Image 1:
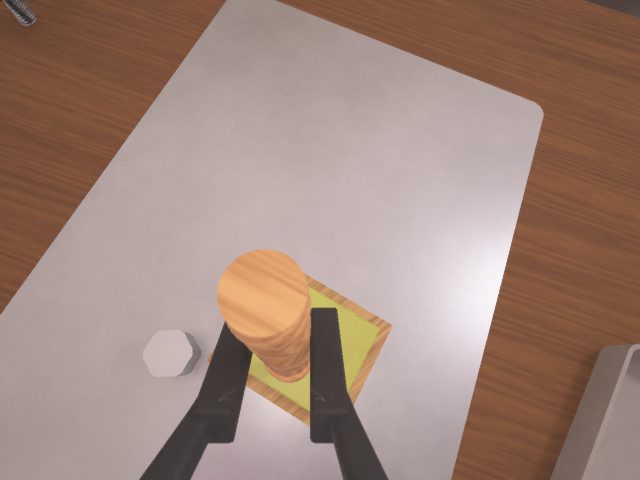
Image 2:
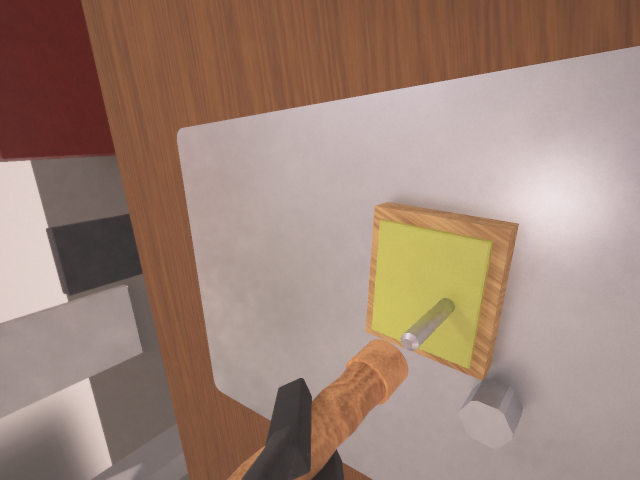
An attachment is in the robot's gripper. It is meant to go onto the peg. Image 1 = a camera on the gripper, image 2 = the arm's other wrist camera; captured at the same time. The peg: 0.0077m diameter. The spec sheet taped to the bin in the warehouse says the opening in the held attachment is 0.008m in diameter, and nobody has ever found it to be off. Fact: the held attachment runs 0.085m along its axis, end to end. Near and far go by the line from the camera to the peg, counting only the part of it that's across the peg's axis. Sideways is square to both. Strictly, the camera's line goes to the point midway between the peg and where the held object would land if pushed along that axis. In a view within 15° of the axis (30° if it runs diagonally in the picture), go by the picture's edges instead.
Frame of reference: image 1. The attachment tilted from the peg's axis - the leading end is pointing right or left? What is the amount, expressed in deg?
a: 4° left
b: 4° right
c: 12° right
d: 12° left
b
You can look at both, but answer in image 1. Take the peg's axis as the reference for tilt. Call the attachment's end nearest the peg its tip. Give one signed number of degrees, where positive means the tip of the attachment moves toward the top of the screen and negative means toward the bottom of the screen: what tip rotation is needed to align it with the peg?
5
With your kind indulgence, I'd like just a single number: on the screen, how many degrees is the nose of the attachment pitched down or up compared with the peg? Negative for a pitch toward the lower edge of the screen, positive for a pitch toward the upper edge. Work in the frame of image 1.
-5°
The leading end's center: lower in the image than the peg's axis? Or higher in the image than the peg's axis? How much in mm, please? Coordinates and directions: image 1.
1.7 mm higher
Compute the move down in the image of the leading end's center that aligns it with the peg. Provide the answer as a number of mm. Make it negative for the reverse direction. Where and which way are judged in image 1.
1.7
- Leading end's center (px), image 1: (289, 357)
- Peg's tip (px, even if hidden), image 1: (288, 362)
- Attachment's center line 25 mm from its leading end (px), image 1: (285, 347)
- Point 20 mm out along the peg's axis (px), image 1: (290, 361)
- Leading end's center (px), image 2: (387, 360)
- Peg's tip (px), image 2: (407, 343)
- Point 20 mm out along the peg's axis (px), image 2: (382, 368)
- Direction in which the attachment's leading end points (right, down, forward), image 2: [0.67, -0.32, 0.67]
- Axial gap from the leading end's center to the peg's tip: 13.7 mm
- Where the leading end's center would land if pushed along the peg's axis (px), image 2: (403, 344)
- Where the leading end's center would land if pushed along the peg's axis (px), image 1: (289, 357)
